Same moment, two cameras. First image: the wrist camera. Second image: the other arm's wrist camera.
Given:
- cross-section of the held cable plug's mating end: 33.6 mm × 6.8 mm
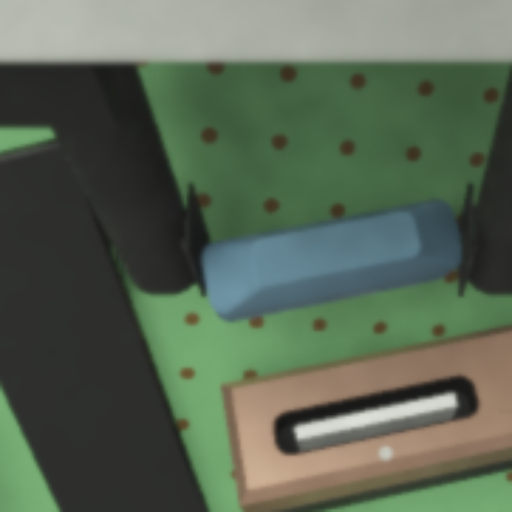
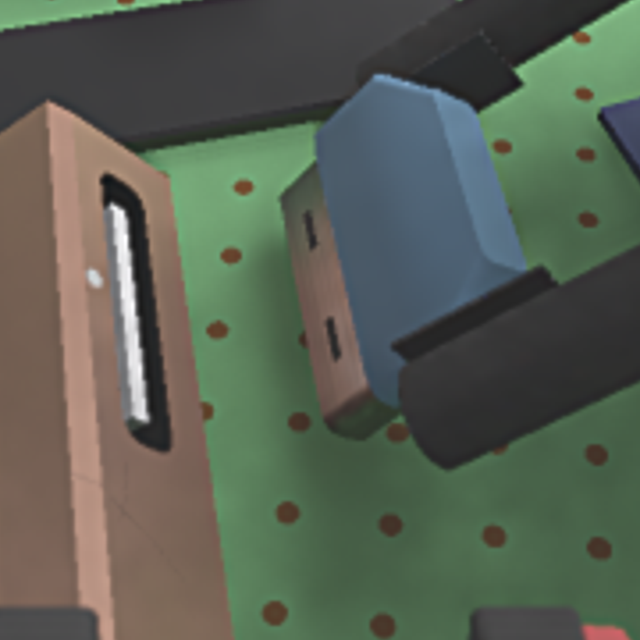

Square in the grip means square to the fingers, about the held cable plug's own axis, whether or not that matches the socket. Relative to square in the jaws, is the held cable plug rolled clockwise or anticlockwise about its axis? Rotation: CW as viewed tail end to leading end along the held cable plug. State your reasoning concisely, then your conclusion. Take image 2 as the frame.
Across its leading end, its midline runs from (297, 195) to (348, 440)
Square in the fingers, that would run from (320, 205) to (322, 431)
So it's rolled about 12° anticlockwise
Answer: Anticlockwise
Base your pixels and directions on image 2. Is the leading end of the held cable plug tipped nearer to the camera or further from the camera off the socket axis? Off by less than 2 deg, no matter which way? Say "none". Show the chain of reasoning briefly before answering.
If it were straight, the held cable plug would be seen about 66° from end-on
It's seen about 53° from end-on
Its tail end leans 66 - 53 = 13° nearer to the camera, so its leading end points further from the camera
Answer: Further
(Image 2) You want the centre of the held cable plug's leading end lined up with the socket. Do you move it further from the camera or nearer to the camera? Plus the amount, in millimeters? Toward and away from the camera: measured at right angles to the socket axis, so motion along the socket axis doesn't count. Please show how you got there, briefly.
Image 2: leading end at (321, 309), socket at (134, 303)
Image 1: leading end at (326, 276), socket at (376, 414)
Let g be the gap along the axis, d the offset away from image 2's camera, and s the offset downward in image 2
s ≈ 10.7 mm
In image 2 it looks 18.0 mm out along the axis: 0.86 g + 0.51 d - 0.02 s = 18.0
In image 1 it looks -10.1 mm across the axis (right is positive): -0.83 d + 0.55 s = -10.1
Solving: g = 9.8 mm, d = 19.3 mm
Answer: Nearer, 19.3 mm
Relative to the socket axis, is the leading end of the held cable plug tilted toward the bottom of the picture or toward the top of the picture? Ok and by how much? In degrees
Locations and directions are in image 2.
Down, 9 deg
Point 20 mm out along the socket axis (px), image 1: (379, 376)
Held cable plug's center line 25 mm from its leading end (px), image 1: (336, 250)
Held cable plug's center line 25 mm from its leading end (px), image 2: (468, 186)
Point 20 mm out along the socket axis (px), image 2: (285, 214)
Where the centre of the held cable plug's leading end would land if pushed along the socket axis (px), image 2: (254, 346)
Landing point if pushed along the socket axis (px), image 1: (328, 300)
